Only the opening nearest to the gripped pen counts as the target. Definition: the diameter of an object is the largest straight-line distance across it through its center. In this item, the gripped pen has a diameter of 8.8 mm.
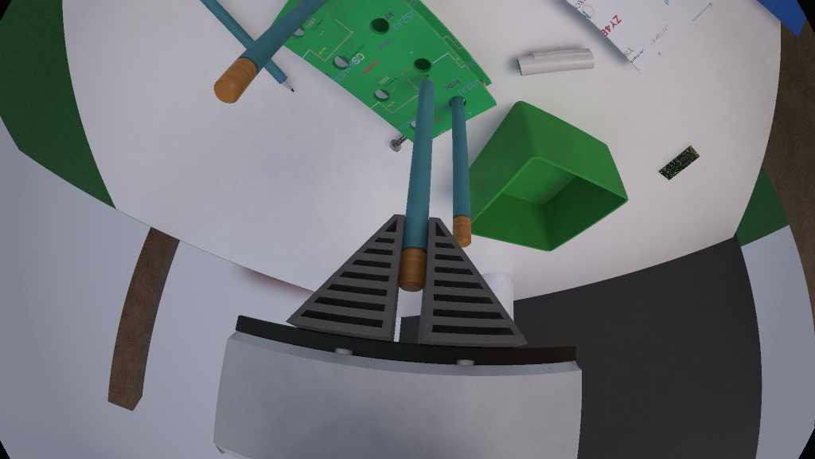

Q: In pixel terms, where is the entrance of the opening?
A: (422, 66)

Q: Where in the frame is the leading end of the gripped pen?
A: (427, 75)

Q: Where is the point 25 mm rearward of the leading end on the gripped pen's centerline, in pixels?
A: (426, 95)

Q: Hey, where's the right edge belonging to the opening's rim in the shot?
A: (430, 67)

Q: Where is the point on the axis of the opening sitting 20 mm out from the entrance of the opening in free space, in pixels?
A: (420, 82)

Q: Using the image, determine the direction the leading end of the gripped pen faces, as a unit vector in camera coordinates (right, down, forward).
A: [0.09, -0.86, 0.50]

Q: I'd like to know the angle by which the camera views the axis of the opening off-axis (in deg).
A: 29

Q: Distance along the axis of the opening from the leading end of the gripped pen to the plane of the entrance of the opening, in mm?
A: 2 mm

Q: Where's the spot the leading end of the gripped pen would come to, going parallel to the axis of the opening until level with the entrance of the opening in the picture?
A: (427, 73)

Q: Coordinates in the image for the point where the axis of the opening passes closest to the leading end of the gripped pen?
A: (422, 67)

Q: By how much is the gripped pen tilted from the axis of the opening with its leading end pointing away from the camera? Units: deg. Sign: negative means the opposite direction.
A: 2

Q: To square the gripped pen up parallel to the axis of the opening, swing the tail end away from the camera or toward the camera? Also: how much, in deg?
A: 2° away

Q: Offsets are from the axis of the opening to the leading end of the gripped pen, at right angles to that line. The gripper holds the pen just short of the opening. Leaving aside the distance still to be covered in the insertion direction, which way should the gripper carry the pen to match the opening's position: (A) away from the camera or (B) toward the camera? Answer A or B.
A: B
